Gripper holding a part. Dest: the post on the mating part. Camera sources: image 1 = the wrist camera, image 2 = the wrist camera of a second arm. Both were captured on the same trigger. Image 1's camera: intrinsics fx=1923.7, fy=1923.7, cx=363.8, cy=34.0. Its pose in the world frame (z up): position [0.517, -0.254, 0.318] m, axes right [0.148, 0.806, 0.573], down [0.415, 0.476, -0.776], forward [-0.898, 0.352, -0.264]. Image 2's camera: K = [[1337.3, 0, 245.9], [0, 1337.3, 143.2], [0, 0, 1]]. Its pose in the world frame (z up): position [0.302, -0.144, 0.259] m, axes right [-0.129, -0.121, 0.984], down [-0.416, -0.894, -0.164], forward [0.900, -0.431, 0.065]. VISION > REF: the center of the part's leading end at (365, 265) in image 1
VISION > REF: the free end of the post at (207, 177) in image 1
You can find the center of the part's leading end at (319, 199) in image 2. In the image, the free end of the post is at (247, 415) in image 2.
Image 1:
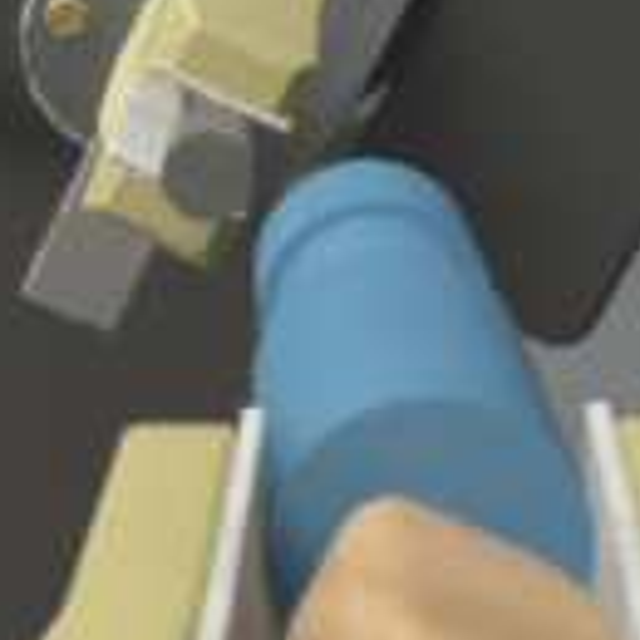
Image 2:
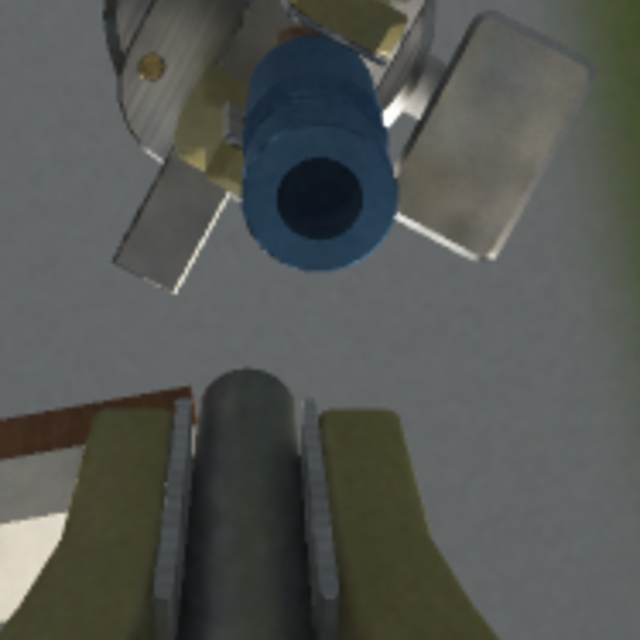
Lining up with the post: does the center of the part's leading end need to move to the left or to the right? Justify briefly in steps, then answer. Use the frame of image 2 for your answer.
Leading end at (319, 199), post at (247, 415)
Gap along the axis ≈ 25.1 mm
Pushed straight on, it lands at (336, 288)
Its miss has a component of 98.6 px to the right
Scale that way ≈ 13.43 px/mm
Offset = 98.6 / 13.43 = 7.3 mm
Final answer: Left

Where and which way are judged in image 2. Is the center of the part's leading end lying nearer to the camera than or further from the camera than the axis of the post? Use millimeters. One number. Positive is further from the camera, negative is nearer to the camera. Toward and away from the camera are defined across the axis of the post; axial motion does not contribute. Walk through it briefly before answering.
Image 2: leading end at (319, 199), post at (247, 415)
Image 1: leading end at (365, 265), post at (207, 177)
Let g be the gap along the axis, d the offset away from image 2's camera, and s the offset to the right in image 2
s ≈ 7.3 mm
In image 2 it looks 19.5 mm out along the axis: 0.41 g - 0.91 d + 0.08 s = 19.5
In image 1 it looks 11.4 mm across the axis (right is positive): -0.94 d + 0.33 s = 11.4
Solving: g = 24.9 mm, d = -9.6 mm
Final answer: -9.6

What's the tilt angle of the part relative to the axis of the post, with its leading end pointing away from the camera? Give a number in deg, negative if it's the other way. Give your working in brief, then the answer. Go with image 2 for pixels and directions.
Leading end at (319, 199)
50 mm back along its center line: (310, 81)
If it were straight, that would be at (300, 97)
The difference has a component of 15.7 px nearer to the camera
At about 7.67 px/mm, that's 15.7 / 7.67 = 2.0 mm
Its back end leans asin(2.0 / 50) = 2° that way, so its leading end points further from the camera
Final answer: 2
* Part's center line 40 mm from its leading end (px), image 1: (429, 551)
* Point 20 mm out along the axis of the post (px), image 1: (190, 260)
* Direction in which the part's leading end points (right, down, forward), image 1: [-0.07, -0.21, 0.97]
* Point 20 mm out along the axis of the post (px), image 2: (248, 321)
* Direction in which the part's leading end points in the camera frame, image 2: [-0.03, 0.26, -0.96]
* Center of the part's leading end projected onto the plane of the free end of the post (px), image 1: (358, 159)
